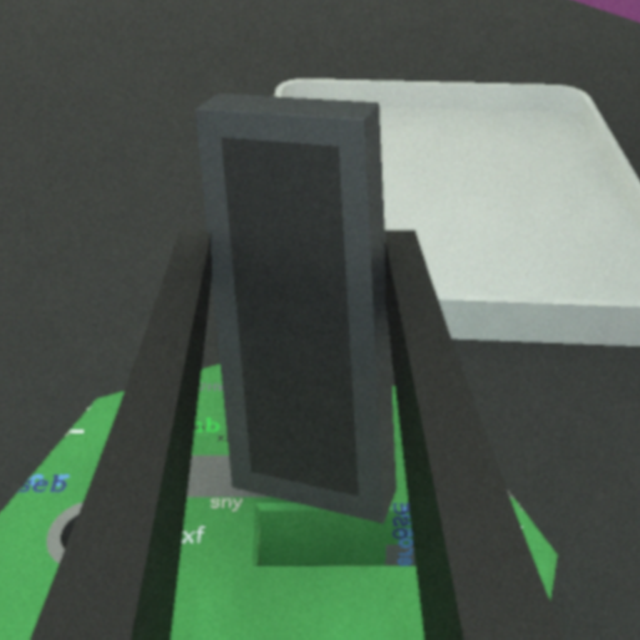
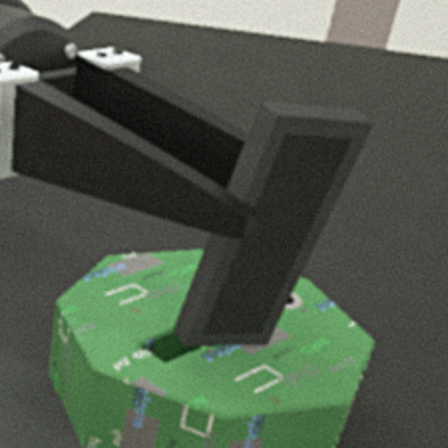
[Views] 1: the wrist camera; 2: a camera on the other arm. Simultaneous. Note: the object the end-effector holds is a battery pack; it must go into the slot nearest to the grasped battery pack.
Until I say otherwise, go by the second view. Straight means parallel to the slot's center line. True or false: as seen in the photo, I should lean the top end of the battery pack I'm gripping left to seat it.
True
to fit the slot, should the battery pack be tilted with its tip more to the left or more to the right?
right
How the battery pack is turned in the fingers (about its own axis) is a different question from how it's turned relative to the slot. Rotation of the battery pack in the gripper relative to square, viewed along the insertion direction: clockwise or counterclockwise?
Clockwise
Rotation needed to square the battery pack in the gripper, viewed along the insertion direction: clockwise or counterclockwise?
Counterclockwise
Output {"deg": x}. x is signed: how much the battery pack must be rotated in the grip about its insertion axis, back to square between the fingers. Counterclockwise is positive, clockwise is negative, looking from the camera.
{"deg": 21.5}
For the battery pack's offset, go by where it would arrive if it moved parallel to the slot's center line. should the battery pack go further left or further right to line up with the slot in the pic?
further left
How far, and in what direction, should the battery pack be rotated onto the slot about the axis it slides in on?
21.2 degrees counterclockwise
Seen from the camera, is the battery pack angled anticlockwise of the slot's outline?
No
